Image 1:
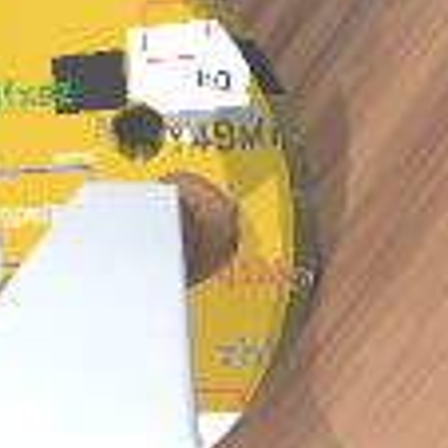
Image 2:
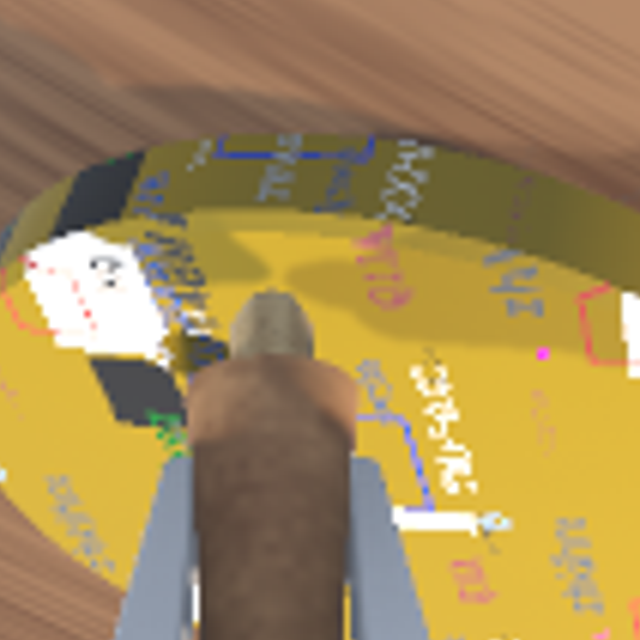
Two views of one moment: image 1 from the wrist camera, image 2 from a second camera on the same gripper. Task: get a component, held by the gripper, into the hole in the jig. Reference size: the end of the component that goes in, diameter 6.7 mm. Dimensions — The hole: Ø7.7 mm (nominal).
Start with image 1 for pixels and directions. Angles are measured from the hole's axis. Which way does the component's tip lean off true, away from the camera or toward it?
Toward

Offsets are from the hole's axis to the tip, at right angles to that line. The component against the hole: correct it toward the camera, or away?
away

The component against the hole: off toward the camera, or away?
toward the camera

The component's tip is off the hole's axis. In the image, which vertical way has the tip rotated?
Up

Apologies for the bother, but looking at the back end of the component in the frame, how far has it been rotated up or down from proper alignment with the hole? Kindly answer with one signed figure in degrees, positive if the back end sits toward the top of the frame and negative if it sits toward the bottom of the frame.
-11.5°

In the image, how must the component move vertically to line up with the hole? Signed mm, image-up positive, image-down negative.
+11 mm
